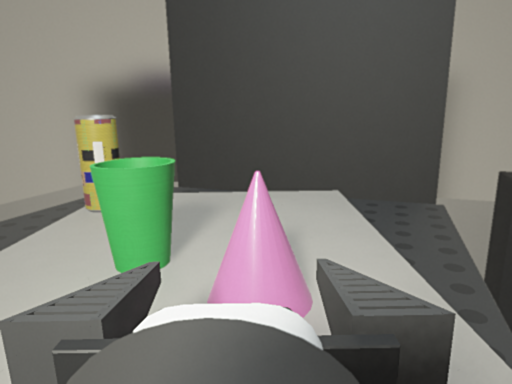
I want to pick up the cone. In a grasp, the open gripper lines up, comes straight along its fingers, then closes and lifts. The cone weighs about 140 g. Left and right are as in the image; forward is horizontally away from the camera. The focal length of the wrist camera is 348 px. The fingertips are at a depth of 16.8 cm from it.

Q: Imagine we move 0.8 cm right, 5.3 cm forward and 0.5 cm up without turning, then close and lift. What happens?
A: The fingers miss it, and close on air.

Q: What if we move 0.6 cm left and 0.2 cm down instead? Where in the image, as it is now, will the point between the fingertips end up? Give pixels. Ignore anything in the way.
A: (225, 274)

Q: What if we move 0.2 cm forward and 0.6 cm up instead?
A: (238, 257)

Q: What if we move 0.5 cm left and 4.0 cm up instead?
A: (224, 190)

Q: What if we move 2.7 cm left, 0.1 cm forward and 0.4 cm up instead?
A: (182, 262)

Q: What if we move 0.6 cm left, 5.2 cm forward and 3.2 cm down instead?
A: (234, 280)

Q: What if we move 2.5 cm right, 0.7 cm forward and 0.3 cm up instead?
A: (289, 258)

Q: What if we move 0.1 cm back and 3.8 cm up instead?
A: (235, 194)

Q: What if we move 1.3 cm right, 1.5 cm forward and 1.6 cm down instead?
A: (265, 285)
